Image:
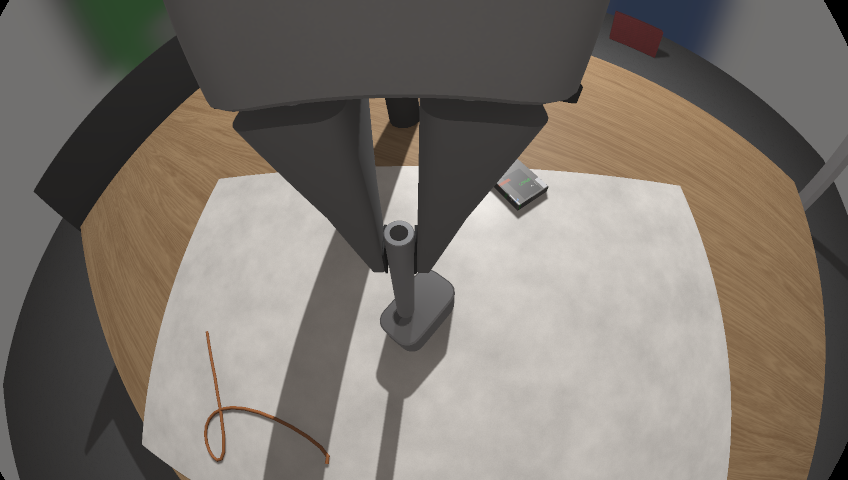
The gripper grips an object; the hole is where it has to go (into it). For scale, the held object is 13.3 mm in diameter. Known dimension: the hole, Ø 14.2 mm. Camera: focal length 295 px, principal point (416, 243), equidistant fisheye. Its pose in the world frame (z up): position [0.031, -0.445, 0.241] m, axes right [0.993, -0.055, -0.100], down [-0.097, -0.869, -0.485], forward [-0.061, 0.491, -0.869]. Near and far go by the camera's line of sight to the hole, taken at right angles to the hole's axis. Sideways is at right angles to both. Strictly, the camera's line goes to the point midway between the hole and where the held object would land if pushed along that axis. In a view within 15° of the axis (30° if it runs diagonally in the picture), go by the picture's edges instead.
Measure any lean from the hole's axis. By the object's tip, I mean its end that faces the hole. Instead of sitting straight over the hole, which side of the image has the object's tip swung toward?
Left
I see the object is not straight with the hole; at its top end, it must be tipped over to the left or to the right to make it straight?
It must be tipped to the left.
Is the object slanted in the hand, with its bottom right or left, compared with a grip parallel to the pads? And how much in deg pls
0 deg
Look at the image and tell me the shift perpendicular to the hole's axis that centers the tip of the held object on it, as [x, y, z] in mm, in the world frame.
[-3.1, -4.6, 0.0]
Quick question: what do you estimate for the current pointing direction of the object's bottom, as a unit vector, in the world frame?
[-0.11, 0.00, -0.99]
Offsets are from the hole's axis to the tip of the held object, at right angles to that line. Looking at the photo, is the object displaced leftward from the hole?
No
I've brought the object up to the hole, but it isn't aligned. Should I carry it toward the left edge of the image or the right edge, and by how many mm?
The left edge, 4.7 mm
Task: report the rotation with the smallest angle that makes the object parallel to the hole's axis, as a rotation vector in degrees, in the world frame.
[0, -6, 0]
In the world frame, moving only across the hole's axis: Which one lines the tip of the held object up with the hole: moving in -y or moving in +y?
-y
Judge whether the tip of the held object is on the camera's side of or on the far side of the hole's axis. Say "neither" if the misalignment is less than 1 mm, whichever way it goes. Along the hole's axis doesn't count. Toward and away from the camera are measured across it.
far side
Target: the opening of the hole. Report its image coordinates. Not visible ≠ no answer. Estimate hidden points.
(402, 316)
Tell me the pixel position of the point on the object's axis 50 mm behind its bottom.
(403, 286)
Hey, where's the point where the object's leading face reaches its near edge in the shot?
(409, 317)
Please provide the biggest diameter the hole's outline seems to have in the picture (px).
18 px
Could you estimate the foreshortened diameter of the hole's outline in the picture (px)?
17 px
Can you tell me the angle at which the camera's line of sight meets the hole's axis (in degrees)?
17 deg
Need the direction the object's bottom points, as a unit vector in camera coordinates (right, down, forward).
[-0.01, 0.49, 0.87]
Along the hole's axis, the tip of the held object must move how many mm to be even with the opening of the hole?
Unclear at this size: roughly 0 to 10 mm. A closer look would settle it.
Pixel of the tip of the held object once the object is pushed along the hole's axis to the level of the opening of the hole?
(406, 310)
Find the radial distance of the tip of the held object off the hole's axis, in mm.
5.6 mm
